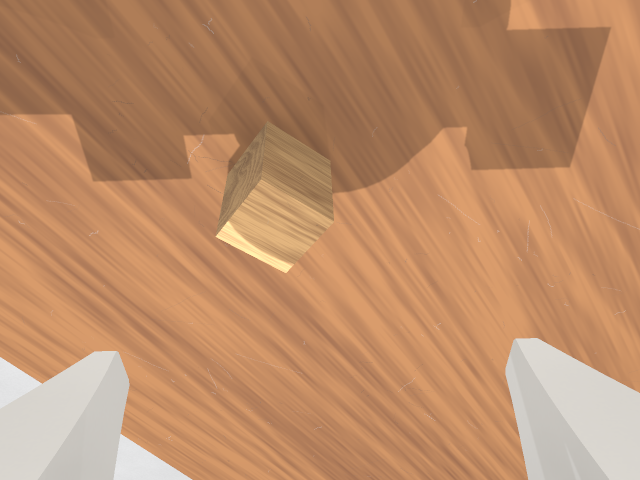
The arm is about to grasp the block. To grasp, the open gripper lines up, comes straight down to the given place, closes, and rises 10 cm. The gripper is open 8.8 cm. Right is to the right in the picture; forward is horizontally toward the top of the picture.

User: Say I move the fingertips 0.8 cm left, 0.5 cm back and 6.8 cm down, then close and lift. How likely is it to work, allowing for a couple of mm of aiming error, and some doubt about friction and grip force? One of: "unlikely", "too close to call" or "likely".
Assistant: likely
